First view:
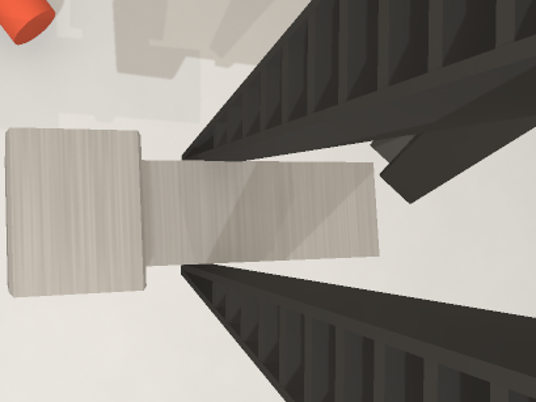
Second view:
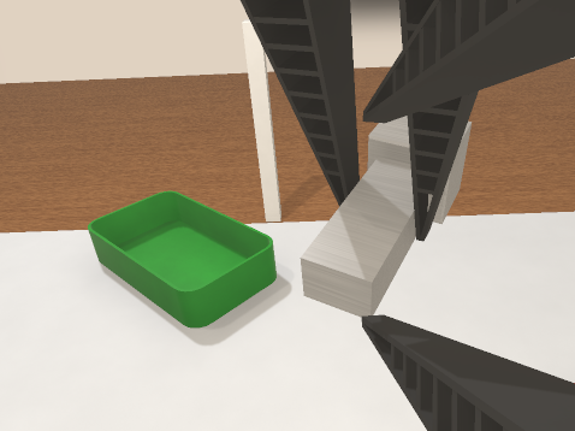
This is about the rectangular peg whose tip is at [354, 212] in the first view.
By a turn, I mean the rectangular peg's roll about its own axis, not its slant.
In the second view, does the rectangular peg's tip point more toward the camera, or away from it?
toward
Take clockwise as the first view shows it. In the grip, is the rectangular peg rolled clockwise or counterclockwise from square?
counterclockwise
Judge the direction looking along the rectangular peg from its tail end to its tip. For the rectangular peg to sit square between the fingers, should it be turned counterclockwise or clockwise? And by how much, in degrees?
5° clockwise
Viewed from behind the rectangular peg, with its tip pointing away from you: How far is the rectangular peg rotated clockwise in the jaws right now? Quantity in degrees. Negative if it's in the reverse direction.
-5
